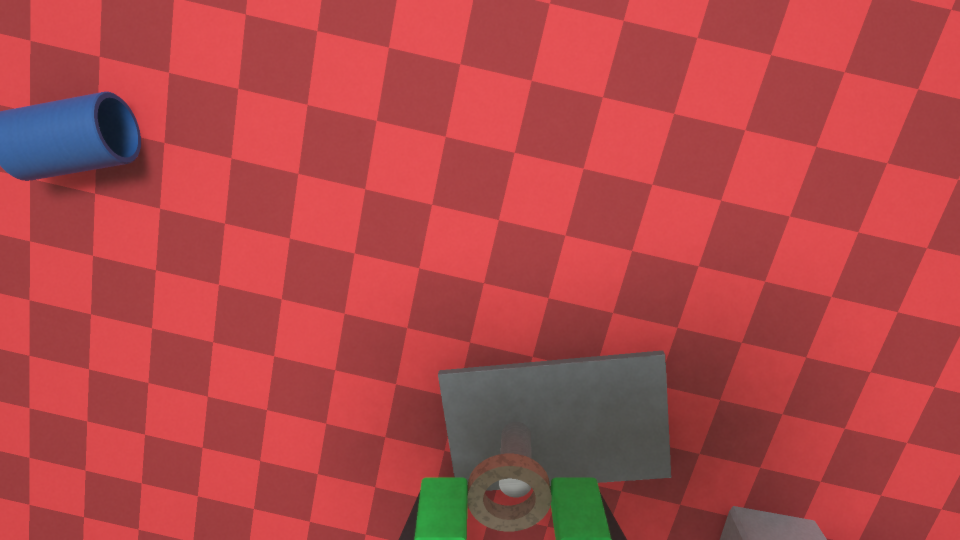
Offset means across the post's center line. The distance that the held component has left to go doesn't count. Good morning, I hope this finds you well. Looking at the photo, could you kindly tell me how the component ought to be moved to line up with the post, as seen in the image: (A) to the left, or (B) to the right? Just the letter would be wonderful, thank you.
B
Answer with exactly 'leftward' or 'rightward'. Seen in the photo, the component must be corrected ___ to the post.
rightward
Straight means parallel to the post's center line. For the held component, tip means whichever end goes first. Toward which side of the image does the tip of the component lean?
Left
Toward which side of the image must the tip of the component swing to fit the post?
Right
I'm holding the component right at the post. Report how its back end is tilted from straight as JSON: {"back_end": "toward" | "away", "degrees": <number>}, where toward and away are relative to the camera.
{"back_end": "away", "degrees": 6}
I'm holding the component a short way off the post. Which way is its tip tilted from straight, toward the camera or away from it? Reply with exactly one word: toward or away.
toward
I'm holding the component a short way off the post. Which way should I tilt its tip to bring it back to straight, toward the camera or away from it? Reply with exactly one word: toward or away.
away
